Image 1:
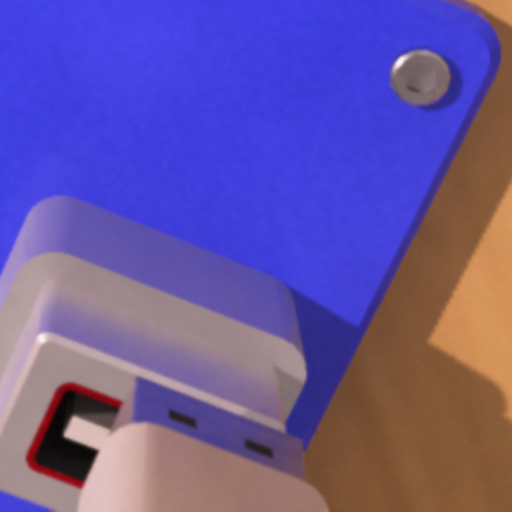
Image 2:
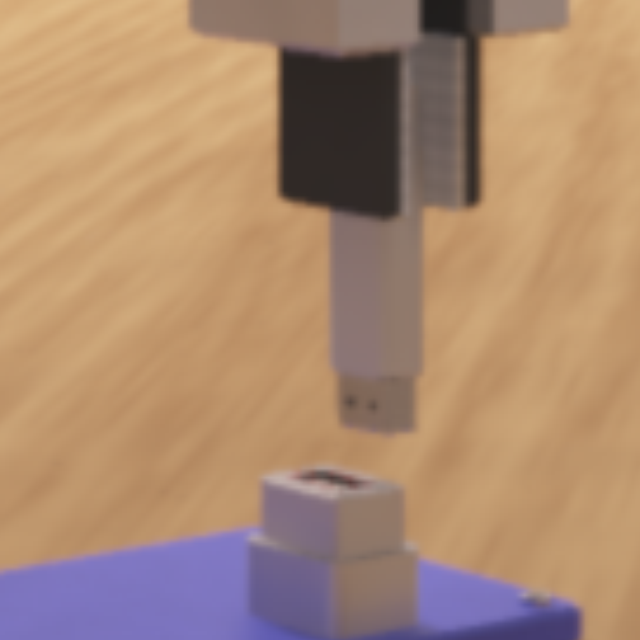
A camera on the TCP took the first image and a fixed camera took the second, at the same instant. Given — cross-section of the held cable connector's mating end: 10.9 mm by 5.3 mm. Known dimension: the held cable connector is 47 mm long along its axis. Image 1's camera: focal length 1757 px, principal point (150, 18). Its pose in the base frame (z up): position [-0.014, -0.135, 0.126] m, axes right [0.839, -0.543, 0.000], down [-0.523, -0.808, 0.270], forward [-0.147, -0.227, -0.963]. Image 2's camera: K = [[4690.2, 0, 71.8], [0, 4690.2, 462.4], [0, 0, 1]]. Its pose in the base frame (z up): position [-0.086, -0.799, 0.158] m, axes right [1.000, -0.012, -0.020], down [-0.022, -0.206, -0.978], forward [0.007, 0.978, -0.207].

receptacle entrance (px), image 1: (130, 456)
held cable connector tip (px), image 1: (202, 442)
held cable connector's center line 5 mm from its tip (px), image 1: (203, 484)
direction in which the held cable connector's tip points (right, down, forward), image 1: [0.02, -0.24, 0.97]
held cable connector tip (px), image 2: (377, 428)
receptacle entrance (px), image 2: (332, 480)
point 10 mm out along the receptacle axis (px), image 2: (331, 407)
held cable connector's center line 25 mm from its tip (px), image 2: (375, 243)
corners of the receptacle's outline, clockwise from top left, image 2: (288, 476), (323, 470), (375, 484), (340, 490)
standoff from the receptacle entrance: 6.7 mm
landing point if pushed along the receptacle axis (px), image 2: (377, 476)
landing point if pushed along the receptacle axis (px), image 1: (199, 390)

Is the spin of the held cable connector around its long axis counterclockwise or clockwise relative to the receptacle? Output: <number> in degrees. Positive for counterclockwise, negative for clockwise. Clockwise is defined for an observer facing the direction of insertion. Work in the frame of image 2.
1

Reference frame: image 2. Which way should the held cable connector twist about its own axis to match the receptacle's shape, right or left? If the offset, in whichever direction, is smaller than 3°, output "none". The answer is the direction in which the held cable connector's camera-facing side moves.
none

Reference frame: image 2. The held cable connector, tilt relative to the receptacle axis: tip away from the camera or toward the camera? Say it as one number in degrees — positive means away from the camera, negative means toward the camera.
-2

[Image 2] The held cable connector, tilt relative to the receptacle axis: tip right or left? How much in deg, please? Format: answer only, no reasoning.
0°

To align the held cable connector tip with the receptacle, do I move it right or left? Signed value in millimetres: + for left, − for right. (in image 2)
6.2

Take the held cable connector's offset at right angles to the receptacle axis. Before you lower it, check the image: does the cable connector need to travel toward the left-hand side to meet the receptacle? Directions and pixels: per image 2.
Yes

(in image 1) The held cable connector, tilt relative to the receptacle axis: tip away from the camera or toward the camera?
away
